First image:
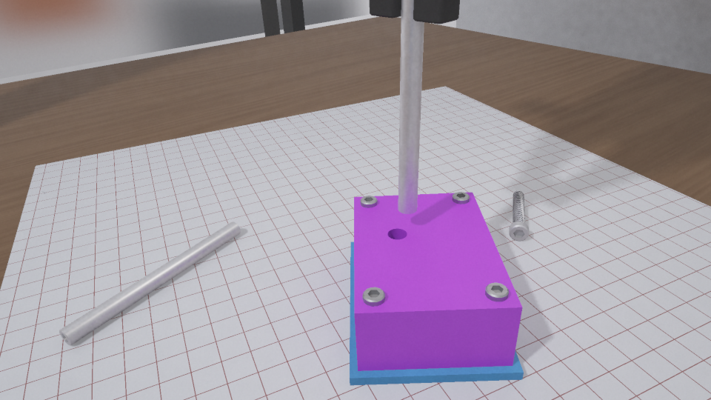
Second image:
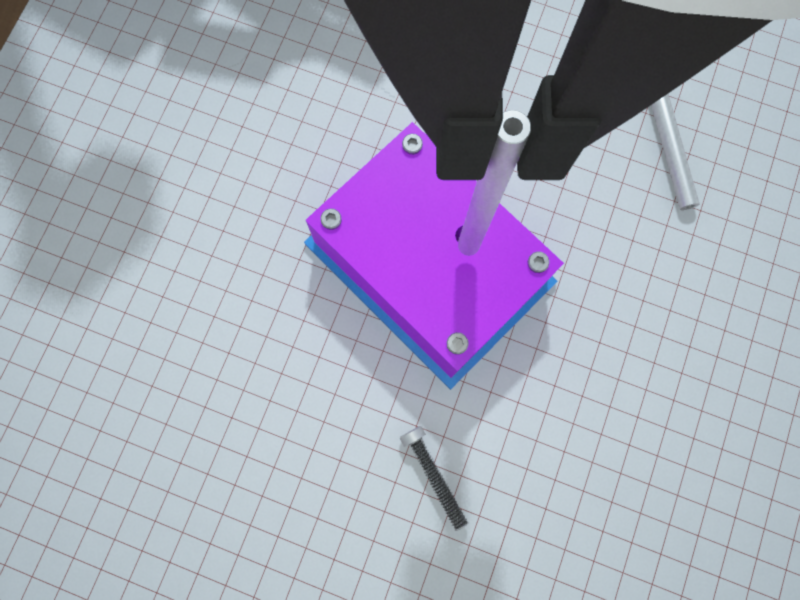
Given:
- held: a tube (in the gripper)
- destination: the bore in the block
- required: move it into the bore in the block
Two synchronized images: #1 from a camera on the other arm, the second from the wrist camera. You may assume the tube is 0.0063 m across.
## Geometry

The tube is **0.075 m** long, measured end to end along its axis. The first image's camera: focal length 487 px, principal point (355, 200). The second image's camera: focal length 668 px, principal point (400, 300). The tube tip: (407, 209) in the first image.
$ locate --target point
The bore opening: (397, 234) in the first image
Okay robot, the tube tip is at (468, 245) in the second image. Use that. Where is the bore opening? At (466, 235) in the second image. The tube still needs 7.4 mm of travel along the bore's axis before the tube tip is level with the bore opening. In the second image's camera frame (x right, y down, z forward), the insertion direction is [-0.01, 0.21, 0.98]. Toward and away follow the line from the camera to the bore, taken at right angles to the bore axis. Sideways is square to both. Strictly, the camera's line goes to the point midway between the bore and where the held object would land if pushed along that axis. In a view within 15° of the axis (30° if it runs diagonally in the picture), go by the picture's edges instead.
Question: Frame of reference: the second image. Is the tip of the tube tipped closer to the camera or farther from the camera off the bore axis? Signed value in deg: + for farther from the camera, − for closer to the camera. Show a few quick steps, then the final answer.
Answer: Tip at (468, 245)
50 mm back along its center line: (492, 180)
If it were straight, that would be at (494, 176)
The difference has a component of 3.7 px closer to the camera
At about 4.48 px/mm, that's 3.7 / 4.48 = 0.8 mm
Its back end leans asin(0.8 / 50) = 1° that way, so its tip points farther from the camera
Answer: 1
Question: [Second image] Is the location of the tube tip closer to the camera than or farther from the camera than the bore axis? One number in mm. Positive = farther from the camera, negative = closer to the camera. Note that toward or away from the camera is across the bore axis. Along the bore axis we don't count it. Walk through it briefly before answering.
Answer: The second image: tip at (468, 245), bore at (466, 235)
The first image: tip at (407, 209), bore at (397, 234)
Let g be the gap along the axis, d the offset away from the second image's camera, and s the offset to the right in the second image
s ≈ 1.6 mm
In the second image it looks -2.3 mm out along the axis: 0.31 g + 0.95 d - 0.01 s = -2.3
In the first image it looks 8.2 mm out along the axis: 0.83 g - 0.28 d + 0.49 s = 8.2
Solving: g = 7.3 mm, d = -4.8 mm
Answer: -4.8
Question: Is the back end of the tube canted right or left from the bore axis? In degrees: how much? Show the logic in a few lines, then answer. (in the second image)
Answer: Tip at (468, 245)
50 mm back along its center line: (492, 180)
If it were straight, that would be at (494, 176)
The difference has a component of 0.0 px left
At about 4.78 px/mm, that's 0.0 / 4.78 = 0.0 mm
Its back end leans asin(0.0 / 50) = 0° that way
Answer: 0°
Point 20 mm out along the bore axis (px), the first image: (397, 181)
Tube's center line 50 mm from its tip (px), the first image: (411, 56)
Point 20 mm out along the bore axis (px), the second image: (473, 213)
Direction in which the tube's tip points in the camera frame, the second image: [0.00, 0.19, 0.98]
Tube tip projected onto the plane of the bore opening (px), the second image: (466, 252)
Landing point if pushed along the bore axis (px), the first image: (407, 227)
